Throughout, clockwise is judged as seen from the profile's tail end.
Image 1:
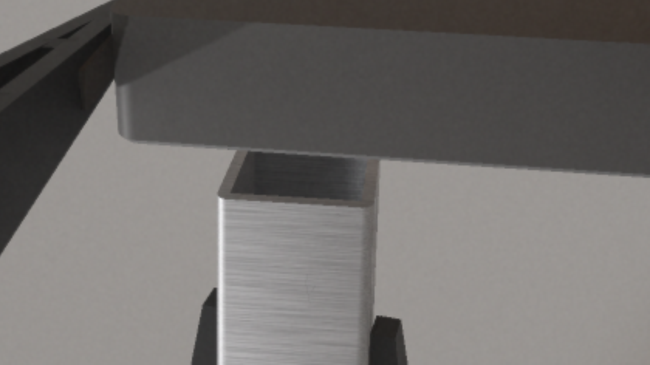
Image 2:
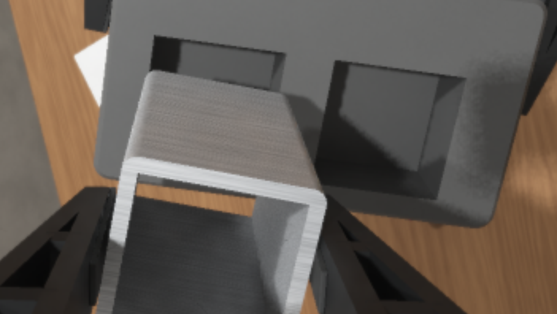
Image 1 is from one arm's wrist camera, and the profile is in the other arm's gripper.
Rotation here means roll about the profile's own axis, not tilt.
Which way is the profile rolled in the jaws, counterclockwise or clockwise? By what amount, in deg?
Clockwise, 9°
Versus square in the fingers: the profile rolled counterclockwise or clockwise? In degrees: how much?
Clockwise, 9°
